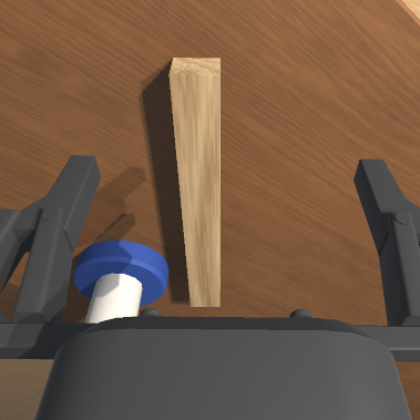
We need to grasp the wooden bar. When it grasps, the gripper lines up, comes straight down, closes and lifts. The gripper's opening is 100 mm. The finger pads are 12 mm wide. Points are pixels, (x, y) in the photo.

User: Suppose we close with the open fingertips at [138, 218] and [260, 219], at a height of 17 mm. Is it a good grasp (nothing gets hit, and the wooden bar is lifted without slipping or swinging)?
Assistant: Yes.
